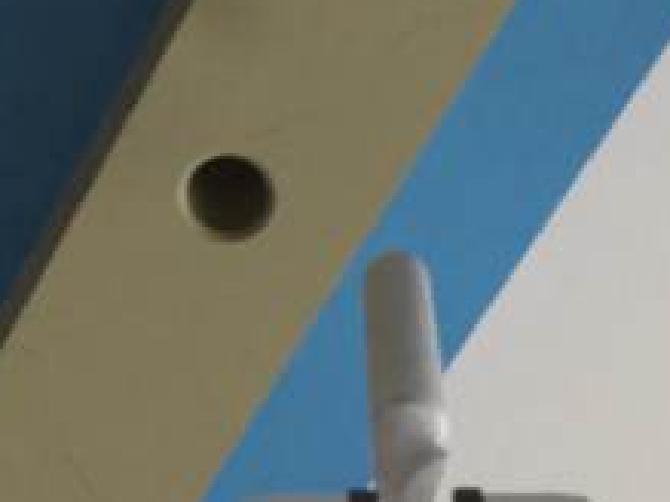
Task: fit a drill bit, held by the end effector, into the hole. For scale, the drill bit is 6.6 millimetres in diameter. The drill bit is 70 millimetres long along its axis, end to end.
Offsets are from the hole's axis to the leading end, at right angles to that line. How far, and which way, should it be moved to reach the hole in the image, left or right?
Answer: 17.0 mm left
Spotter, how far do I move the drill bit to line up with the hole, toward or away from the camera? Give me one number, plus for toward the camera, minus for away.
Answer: +1.9 mm
